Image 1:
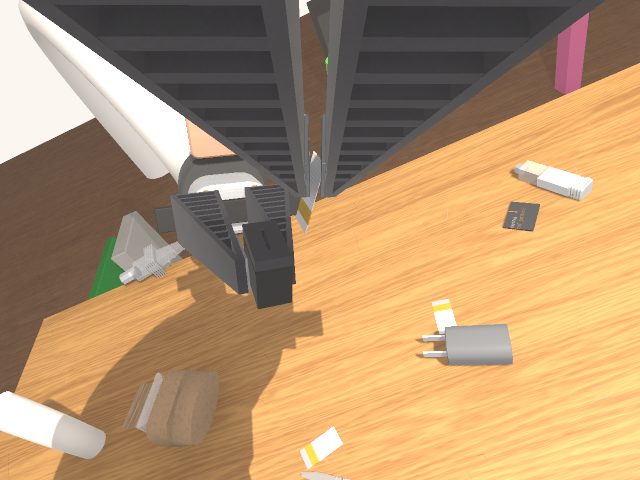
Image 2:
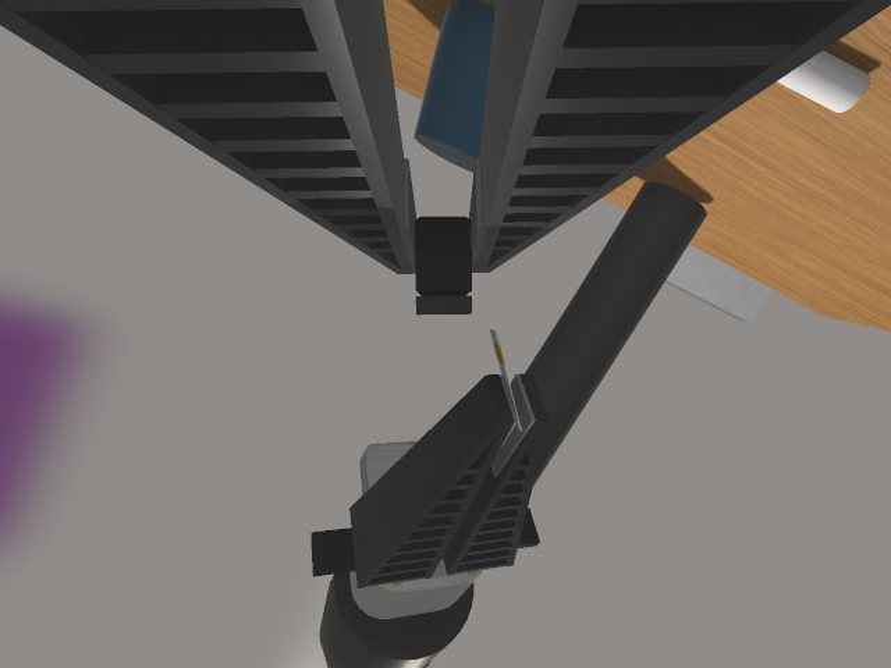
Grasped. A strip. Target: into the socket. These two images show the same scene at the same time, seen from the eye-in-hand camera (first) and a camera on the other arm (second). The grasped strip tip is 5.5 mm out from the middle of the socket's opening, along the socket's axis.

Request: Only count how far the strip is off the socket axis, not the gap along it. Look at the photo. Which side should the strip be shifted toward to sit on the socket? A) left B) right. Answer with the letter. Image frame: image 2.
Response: A

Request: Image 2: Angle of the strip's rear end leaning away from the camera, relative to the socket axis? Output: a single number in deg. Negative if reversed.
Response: -1

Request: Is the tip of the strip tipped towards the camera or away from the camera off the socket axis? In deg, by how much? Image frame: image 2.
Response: away, 1°

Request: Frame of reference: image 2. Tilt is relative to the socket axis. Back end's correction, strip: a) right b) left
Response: b

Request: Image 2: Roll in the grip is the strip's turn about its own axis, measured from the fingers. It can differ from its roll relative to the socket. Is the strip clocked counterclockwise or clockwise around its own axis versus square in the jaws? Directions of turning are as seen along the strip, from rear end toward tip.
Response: counterclockwise

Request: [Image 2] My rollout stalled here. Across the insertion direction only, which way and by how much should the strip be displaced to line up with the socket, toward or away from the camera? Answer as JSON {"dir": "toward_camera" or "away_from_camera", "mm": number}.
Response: {"dir": "toward_camera", "mm": 3}

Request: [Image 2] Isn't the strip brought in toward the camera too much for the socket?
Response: No

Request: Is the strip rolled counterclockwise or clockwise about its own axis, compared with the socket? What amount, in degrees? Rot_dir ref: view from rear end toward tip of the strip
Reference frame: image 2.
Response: clockwise, 1°

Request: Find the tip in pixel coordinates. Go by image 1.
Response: (300, 225)

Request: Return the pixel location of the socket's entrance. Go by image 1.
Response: (265, 239)

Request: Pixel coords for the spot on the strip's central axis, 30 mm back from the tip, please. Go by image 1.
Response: (319, 157)

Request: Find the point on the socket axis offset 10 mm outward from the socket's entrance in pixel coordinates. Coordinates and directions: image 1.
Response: (265, 218)

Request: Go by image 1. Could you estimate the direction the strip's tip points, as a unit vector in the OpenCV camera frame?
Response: [-0.26, 0.86, 0.44]

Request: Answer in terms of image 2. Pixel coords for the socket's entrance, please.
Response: (444, 312)

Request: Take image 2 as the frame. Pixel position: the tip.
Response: (492, 330)

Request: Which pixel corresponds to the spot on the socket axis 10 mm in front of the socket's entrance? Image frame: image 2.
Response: (444, 346)

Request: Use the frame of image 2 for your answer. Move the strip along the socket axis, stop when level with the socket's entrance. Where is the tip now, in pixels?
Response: (492, 311)

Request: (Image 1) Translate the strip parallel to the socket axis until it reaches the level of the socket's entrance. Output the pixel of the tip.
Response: (300, 236)
